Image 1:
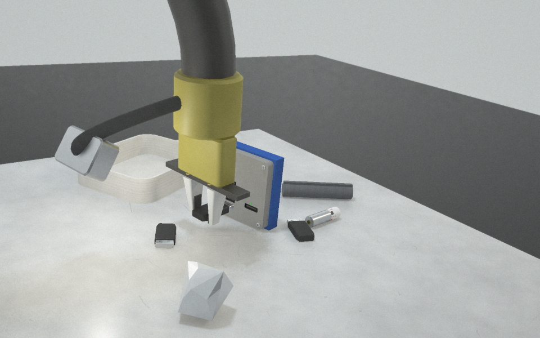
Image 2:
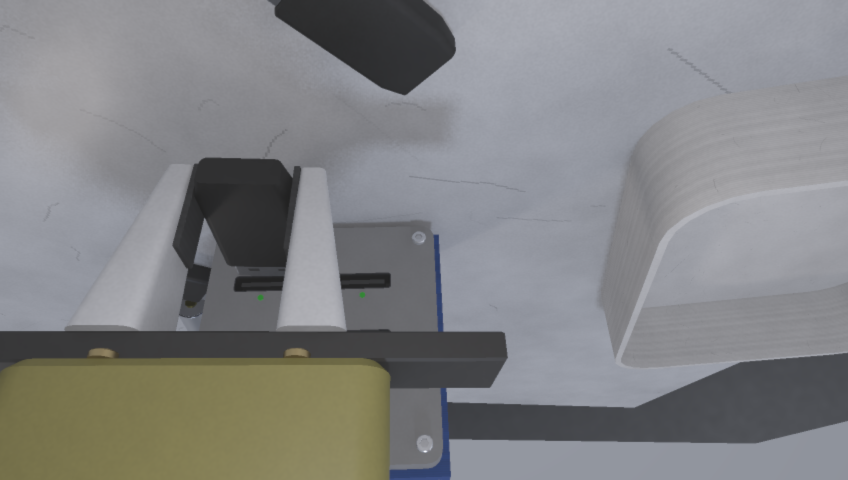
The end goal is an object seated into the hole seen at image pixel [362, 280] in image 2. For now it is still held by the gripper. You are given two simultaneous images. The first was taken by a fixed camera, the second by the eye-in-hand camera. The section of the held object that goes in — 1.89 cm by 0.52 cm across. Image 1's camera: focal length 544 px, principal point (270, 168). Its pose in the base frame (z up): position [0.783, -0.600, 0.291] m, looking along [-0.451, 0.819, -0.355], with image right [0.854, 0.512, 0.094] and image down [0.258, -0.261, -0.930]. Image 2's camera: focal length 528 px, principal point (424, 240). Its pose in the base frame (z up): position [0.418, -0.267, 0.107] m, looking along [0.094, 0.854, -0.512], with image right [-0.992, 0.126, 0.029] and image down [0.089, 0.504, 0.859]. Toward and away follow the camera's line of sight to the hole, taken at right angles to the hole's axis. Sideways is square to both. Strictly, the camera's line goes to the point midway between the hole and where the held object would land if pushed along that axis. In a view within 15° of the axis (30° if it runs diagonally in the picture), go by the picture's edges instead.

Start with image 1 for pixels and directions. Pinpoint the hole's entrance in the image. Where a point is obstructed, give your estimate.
(228, 198)

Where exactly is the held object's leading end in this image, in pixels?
(227, 204)

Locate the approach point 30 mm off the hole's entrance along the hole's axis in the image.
(211, 205)

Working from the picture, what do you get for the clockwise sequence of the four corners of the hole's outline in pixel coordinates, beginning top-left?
(222, 193), (234, 198), (234, 202), (222, 197)

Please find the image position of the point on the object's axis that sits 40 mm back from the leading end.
(200, 214)

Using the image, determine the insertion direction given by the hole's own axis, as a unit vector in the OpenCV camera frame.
[0.62, -0.23, 0.75]

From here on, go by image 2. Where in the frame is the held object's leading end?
(272, 268)

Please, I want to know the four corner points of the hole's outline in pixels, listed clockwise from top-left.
(335, 274), (390, 273), (390, 287), (335, 288)

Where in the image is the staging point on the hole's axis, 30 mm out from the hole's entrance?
(353, 236)

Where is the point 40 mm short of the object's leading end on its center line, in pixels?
(243, 182)

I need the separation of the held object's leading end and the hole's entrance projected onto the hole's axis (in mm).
28 mm

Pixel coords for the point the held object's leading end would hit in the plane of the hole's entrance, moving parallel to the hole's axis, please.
(292, 307)

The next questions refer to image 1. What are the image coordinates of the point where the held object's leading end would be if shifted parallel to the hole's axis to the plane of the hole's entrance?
(244, 197)

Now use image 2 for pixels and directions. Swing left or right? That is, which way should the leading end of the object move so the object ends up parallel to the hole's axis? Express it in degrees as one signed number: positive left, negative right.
-4.5

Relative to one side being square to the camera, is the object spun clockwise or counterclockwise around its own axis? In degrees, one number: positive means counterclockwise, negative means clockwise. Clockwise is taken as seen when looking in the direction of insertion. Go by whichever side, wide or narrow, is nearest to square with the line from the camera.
-22.6

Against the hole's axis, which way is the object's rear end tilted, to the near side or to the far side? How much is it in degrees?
Far side, 0.3°

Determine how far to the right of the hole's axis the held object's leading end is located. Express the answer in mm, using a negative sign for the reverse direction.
-25
